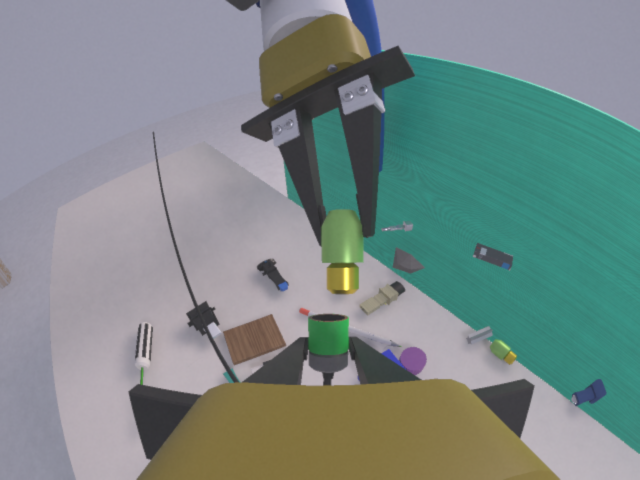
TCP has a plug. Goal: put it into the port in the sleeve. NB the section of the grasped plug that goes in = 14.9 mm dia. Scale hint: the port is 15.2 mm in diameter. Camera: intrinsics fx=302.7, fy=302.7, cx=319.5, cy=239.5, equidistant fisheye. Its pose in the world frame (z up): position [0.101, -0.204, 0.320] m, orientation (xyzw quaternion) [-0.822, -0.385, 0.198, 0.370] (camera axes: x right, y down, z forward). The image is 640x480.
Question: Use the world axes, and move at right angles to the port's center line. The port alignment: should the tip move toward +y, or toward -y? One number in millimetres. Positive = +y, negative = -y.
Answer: -5.9
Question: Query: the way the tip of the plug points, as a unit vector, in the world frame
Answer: [0.54, -0.46, -0.70]
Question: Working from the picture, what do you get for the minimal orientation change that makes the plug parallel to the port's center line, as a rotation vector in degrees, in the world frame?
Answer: [1, 2, 0]
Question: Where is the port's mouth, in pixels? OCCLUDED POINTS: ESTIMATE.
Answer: [328, 317]
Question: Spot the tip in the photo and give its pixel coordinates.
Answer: [342, 293]
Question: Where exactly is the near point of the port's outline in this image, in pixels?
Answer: [328, 321]
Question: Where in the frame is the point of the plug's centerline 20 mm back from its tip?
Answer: [342, 249]
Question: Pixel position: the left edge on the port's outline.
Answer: [311, 317]
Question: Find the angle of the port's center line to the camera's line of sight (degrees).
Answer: 78°
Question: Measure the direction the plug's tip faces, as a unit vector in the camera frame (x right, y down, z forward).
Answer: [0.01, 1.00, -0.08]
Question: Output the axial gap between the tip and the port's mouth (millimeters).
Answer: 10.9 mm
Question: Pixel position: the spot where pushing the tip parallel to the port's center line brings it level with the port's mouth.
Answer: [342, 316]
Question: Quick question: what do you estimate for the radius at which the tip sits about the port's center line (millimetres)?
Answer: 6.8 mm
